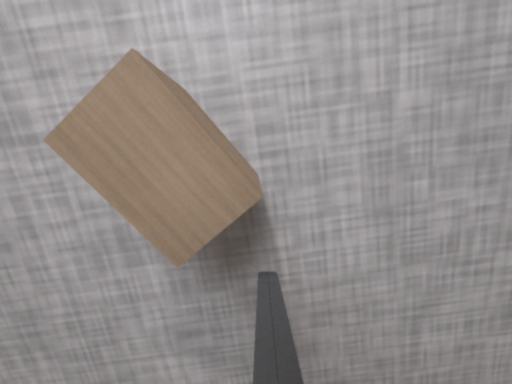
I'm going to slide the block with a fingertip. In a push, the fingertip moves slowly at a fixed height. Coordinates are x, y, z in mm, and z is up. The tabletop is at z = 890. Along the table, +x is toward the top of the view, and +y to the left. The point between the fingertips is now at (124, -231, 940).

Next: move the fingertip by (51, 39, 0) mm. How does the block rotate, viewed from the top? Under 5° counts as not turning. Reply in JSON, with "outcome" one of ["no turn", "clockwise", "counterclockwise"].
{"outcome": "no turn"}
